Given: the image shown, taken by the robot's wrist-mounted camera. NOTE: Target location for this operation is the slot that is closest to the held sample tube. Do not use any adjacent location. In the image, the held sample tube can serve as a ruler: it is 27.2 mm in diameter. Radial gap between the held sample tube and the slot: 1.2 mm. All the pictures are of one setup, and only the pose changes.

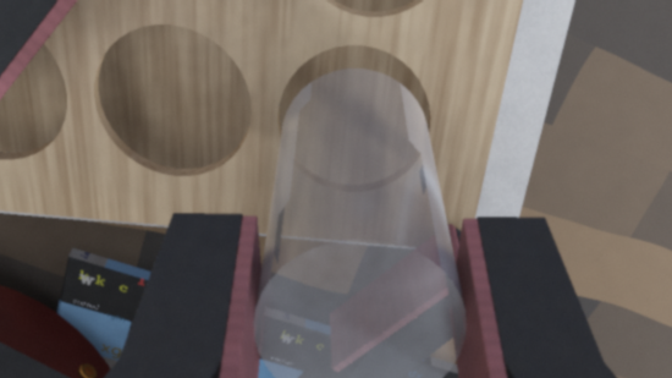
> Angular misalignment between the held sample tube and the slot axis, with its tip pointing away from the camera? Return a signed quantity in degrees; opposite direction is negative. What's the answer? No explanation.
0
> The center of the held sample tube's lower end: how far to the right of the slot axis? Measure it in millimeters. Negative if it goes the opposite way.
0.0
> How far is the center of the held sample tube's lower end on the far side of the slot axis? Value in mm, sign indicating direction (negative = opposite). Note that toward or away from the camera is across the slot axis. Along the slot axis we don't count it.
0.0
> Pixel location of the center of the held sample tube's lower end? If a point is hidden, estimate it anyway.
(354, 139)
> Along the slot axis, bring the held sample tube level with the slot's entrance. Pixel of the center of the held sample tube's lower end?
(354, 122)
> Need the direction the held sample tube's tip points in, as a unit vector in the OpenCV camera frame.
[-0.02, -0.62, 0.79]

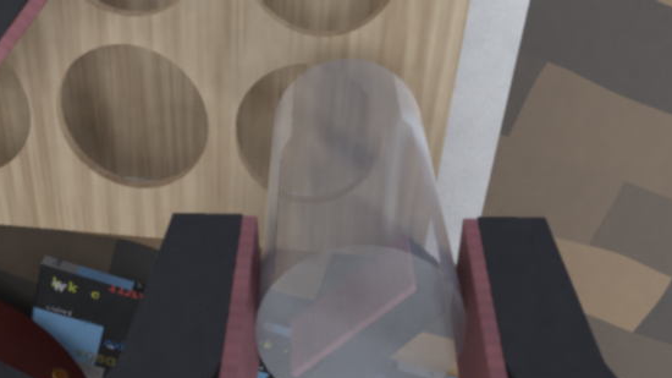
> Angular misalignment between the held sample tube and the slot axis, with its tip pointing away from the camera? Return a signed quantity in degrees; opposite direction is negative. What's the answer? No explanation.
-2
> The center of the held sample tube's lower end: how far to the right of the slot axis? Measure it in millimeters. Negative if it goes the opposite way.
7.6
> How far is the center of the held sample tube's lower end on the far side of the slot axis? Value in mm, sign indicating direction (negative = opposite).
-7.0
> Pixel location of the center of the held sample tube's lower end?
(347, 129)
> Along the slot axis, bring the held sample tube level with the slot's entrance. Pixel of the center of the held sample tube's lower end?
(347, 105)
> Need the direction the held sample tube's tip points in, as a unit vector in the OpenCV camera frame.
[-0.04, -0.65, 0.76]

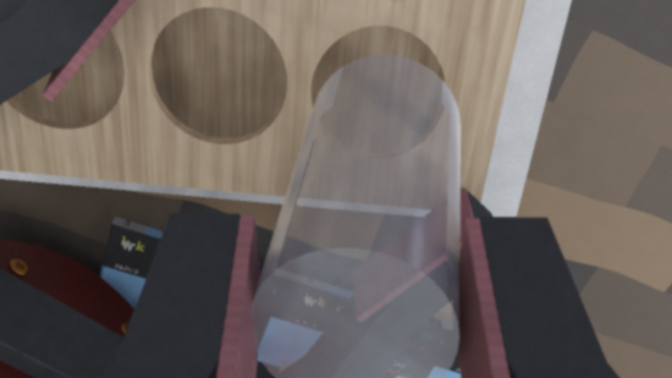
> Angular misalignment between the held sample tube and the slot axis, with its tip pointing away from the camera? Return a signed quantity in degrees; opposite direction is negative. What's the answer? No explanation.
-3
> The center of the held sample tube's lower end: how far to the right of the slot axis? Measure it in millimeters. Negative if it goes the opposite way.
0.9
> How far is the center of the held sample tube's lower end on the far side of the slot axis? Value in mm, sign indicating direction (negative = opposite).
-5.8
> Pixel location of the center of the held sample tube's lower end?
(386, 125)
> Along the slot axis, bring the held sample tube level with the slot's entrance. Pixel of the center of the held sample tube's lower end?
(379, 68)
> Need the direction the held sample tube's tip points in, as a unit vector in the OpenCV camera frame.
[0.09, -0.66, 0.75]

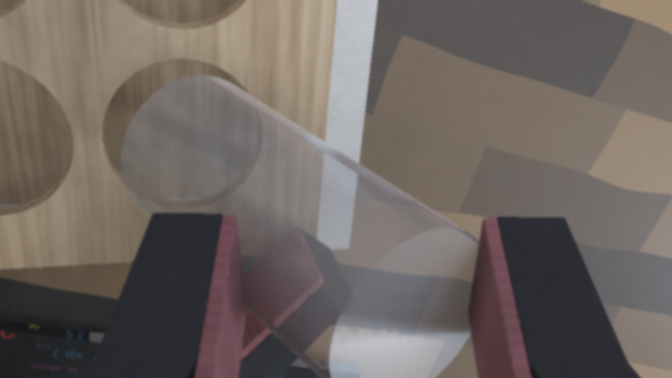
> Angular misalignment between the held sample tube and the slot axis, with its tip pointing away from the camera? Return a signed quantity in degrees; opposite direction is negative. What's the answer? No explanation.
-5
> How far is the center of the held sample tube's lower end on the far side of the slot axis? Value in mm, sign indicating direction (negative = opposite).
-2.5
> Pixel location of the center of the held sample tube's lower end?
(191, 151)
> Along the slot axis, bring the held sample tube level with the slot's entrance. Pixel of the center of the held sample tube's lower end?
(183, 125)
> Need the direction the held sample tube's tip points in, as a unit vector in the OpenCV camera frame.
[-0.61, -0.52, 0.60]

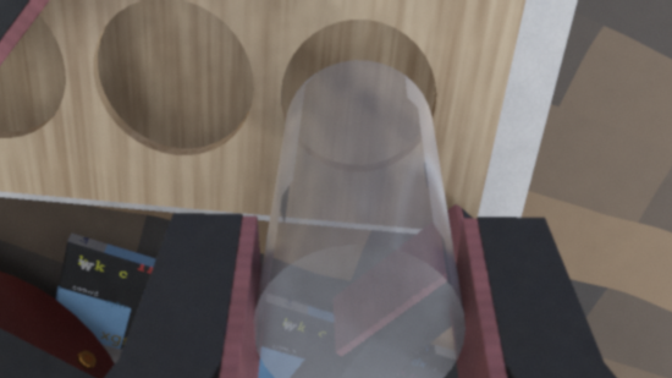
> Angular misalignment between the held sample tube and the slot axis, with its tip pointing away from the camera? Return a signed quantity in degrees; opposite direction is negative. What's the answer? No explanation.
-2
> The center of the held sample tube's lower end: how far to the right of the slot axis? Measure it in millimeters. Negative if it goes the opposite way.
-0.2
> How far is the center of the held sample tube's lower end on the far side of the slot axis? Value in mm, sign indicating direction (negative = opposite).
3.0
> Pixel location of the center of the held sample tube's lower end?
(359, 131)
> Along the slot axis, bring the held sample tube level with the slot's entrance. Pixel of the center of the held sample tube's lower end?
(358, 115)
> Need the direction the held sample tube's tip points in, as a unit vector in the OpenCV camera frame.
[0.00, -0.64, 0.77]
